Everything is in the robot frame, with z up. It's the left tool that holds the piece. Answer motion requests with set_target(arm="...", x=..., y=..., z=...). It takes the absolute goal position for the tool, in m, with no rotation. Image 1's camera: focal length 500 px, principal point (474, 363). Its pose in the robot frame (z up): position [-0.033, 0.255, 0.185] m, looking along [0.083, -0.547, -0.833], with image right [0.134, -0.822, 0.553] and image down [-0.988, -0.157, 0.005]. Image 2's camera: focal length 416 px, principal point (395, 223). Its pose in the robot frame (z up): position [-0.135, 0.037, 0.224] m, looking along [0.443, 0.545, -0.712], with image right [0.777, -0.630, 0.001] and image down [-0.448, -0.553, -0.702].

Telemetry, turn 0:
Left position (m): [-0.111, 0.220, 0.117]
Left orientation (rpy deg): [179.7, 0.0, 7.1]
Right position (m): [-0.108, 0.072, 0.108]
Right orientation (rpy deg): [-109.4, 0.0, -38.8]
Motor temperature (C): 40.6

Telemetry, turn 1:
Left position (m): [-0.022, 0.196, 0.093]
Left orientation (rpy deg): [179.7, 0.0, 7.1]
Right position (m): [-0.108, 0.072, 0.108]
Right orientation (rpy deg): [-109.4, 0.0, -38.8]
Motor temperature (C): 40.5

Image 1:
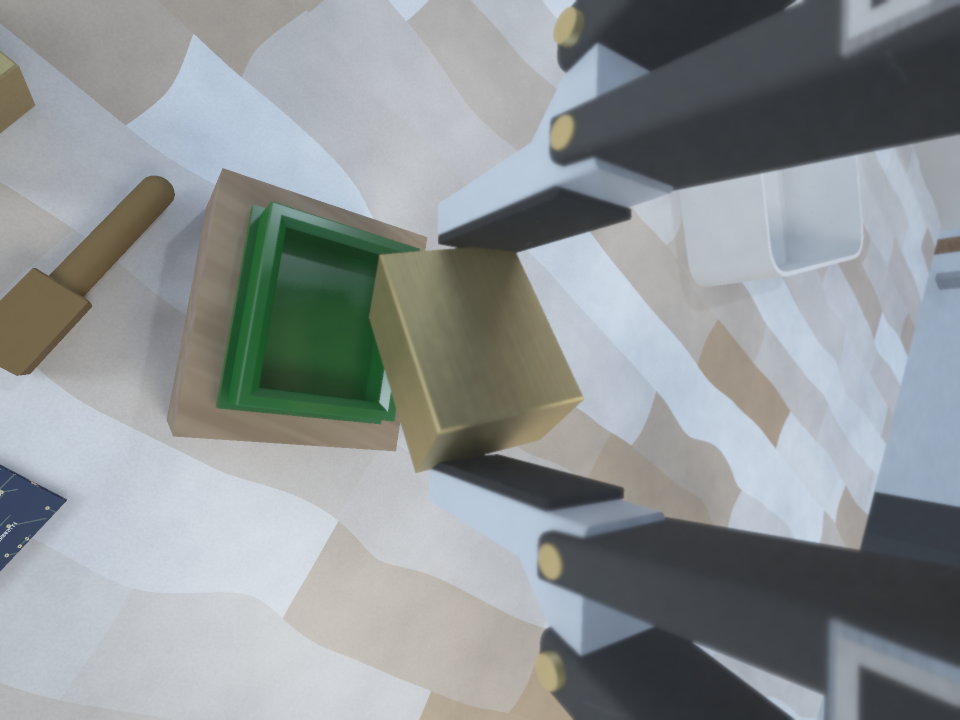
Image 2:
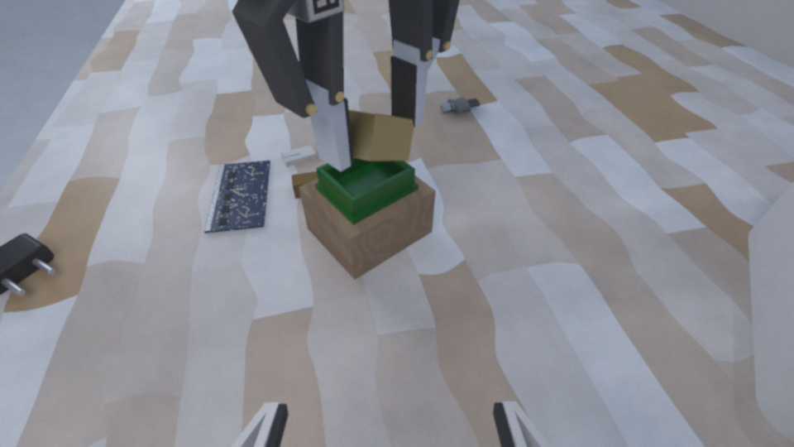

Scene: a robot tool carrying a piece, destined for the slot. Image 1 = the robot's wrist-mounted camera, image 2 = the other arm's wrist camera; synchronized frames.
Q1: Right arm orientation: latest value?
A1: [-109.4, 0.0, -38.8]

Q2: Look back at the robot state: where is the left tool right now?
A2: [-0.022, 0.196, 0.093]

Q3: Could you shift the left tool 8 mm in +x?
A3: set_target(arm="left", x=-0.014, y=0.196, z=0.093)
